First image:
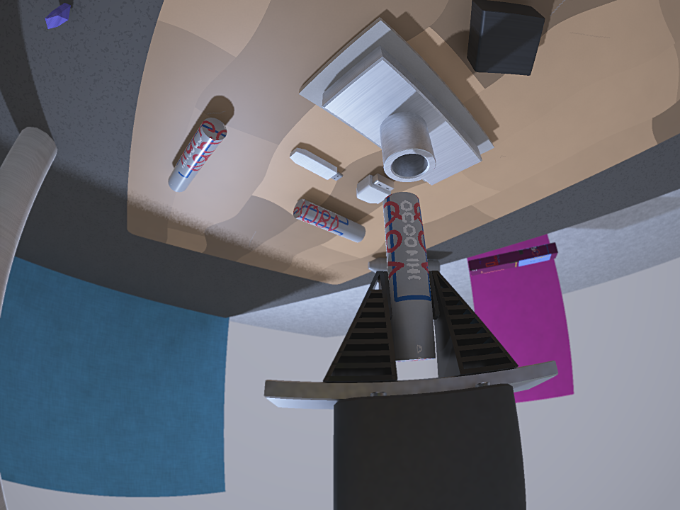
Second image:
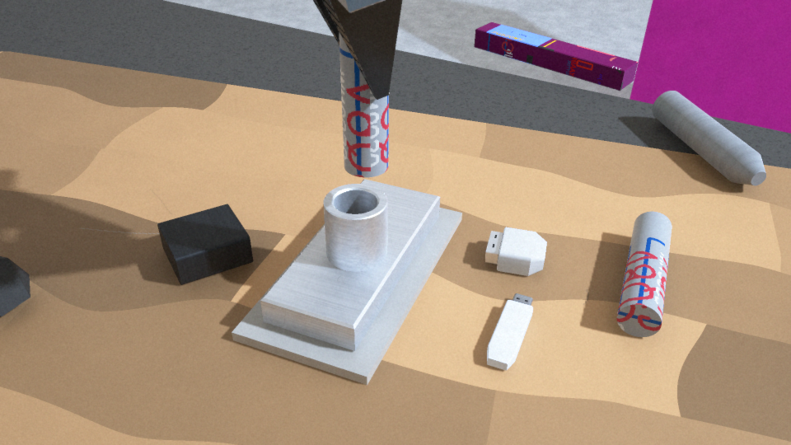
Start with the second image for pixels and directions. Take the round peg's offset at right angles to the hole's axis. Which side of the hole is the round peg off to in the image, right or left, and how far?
Right, 4.6 mm
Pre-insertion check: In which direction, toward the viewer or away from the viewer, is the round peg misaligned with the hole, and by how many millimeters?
Toward the viewer, 5.2 mm
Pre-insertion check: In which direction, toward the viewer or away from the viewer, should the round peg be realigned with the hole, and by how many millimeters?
Away from the viewer, 5.2 mm
